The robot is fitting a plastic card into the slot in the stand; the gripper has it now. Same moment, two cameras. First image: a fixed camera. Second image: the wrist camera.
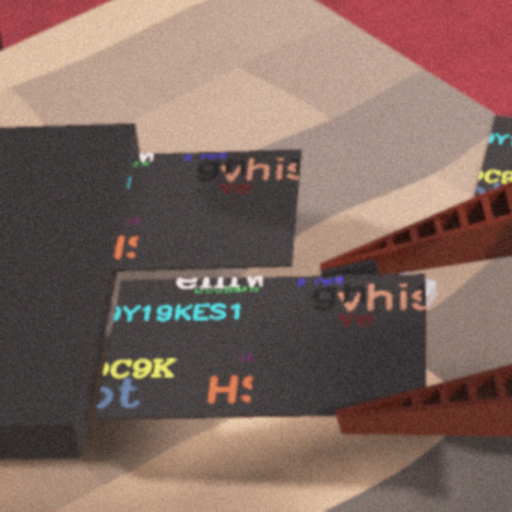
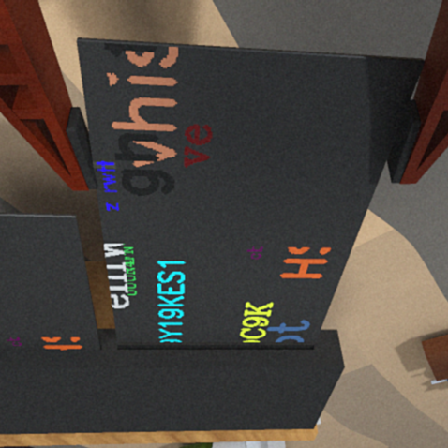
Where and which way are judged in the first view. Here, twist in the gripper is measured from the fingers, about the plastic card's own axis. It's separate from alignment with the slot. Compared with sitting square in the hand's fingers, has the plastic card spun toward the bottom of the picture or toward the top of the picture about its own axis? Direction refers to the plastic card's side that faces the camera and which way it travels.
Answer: Down
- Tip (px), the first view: (108, 347)
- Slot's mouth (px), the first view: (96, 347)
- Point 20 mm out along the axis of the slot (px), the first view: (169, 345)
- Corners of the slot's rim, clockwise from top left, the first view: (109, 280), (109, 284), (82, 419), (82, 415)
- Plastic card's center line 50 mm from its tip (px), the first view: (292, 343)
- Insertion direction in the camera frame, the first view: [-1.00, 0.03, 0.07]
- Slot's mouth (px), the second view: (217, 347)
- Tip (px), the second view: (218, 341)
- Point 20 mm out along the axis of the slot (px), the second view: (223, 306)
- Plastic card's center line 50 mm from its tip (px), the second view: (235, 212)
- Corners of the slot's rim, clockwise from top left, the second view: (120, 344), (310, 344), (311, 349), (120, 349)
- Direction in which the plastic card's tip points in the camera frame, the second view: [-0.10, 0.64, 0.76]
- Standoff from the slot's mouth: 3.3 mm
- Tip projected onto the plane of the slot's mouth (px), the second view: (217, 347)
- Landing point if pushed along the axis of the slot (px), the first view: (96, 347)
